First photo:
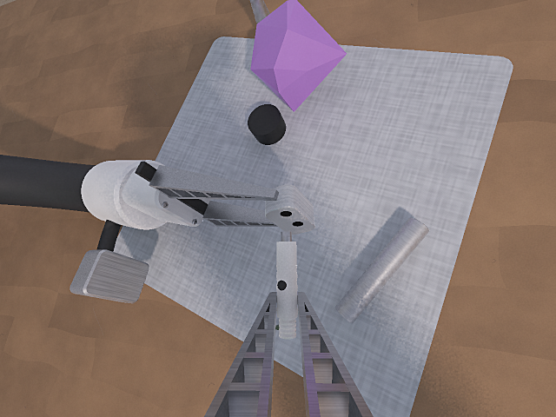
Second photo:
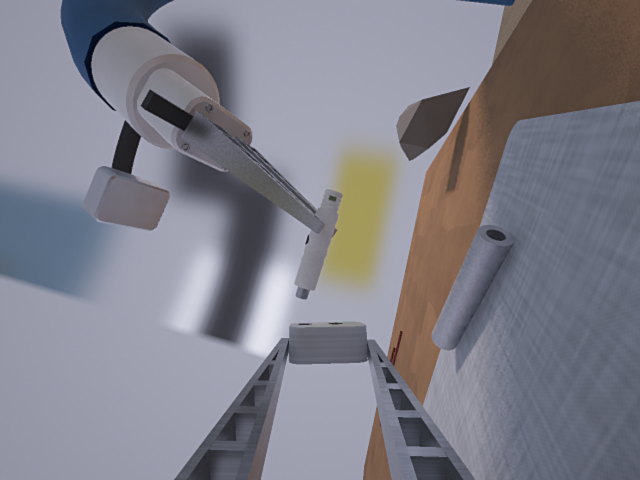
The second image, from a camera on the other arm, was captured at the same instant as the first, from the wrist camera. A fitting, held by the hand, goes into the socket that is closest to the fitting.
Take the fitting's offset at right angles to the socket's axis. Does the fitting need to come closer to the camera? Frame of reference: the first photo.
No.
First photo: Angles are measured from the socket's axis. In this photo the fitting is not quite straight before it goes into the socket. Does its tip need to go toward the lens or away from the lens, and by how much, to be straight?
Away from the lens, 20°
